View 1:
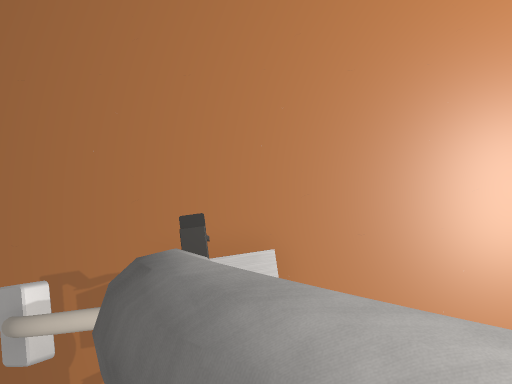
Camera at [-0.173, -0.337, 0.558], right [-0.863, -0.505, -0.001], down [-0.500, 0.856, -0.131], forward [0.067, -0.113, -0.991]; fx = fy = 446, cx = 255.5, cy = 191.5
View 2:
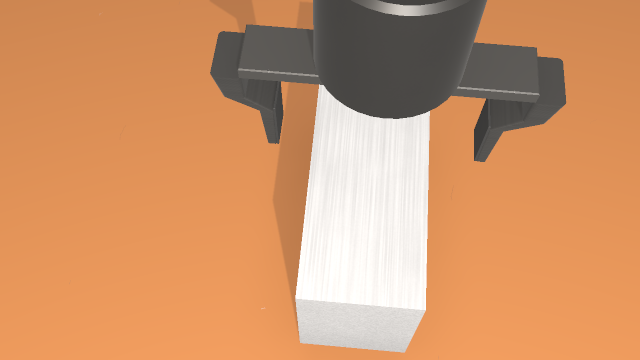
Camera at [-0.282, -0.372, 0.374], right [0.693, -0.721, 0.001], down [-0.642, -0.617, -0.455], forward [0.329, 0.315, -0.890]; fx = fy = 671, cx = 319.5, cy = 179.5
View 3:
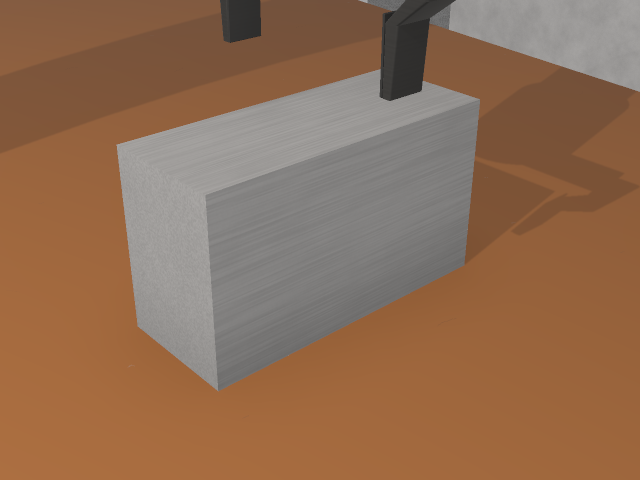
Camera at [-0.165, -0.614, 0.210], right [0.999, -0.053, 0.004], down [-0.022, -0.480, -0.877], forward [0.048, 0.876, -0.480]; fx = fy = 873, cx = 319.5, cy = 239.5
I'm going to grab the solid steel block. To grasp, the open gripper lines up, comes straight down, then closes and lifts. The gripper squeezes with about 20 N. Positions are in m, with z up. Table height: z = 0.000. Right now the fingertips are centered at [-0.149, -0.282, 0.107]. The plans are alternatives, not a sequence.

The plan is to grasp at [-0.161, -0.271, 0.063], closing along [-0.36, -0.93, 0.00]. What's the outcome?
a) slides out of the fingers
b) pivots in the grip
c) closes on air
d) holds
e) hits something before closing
e

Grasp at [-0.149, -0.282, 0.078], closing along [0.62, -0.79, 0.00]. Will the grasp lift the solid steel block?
No.

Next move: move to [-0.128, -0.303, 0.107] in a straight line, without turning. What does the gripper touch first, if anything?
Nothing

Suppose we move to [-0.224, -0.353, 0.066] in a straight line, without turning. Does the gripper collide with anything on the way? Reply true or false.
false

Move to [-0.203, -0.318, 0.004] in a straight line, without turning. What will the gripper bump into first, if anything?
The solid steel block

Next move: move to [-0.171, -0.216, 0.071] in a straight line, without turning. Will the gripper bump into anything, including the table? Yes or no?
Yes

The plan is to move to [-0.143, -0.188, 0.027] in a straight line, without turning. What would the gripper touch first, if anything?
The solid steel block
